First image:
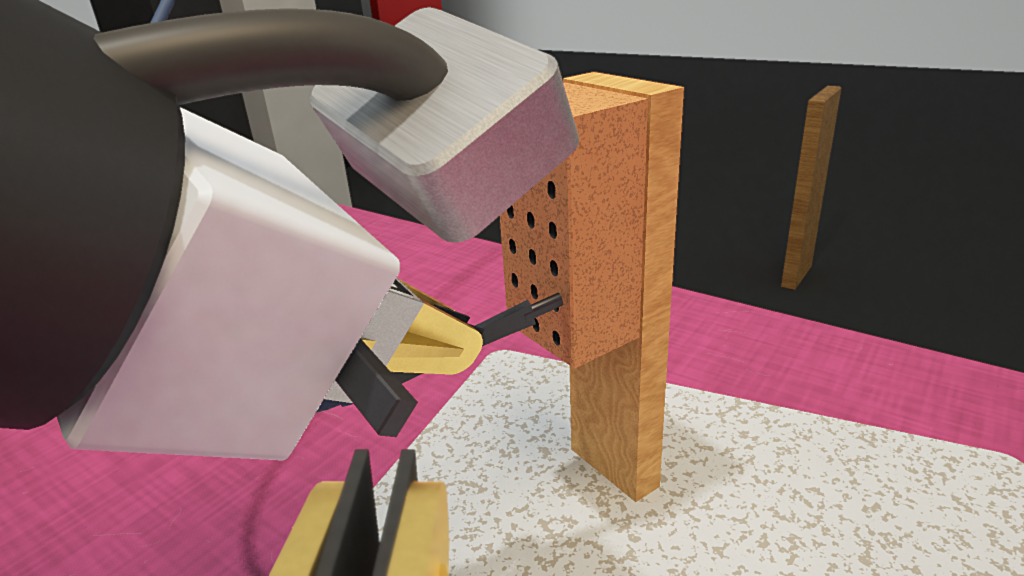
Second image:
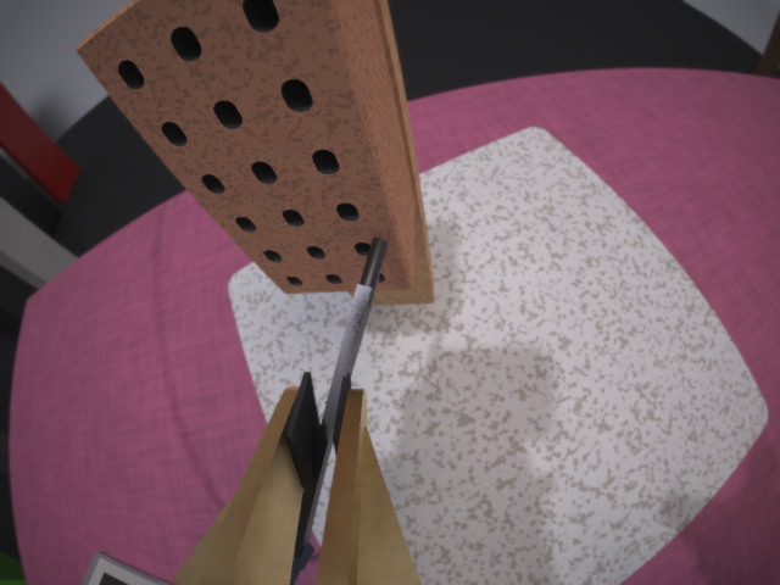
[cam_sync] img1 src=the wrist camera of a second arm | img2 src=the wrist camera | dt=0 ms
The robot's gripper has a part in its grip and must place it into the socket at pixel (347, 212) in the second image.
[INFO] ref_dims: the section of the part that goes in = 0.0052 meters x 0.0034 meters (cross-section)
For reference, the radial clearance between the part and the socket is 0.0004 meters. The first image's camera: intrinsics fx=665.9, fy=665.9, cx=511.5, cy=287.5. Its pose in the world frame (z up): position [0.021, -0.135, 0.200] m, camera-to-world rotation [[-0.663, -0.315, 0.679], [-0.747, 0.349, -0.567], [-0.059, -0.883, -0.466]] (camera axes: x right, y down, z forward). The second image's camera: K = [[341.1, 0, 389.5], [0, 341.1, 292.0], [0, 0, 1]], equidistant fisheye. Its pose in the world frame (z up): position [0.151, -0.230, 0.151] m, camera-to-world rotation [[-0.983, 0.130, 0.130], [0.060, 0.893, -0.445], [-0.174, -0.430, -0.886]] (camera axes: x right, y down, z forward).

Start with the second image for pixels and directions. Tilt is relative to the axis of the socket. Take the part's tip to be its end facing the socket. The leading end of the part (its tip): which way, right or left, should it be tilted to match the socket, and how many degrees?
Left, 11°

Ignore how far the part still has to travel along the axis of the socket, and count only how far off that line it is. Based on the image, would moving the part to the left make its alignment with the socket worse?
No

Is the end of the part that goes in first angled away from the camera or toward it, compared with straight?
toward

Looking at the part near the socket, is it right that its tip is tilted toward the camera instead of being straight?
Yes

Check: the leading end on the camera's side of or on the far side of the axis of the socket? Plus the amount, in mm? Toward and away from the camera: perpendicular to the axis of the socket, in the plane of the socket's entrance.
7.2 mm to the far side

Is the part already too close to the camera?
No

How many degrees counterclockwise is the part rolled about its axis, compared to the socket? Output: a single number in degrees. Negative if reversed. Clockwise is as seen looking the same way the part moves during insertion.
-11
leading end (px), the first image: (560, 298)
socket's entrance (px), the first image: (554, 268)
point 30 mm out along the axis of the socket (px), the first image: (478, 296)
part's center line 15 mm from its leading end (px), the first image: (520, 317)
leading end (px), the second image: (380, 241)
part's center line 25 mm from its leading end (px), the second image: (348, 356)
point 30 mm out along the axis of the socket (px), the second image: (328, 363)
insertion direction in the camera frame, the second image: [0.05, -0.90, 0.43]
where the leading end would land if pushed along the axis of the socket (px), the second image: (381, 236)
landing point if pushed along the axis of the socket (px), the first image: (563, 297)
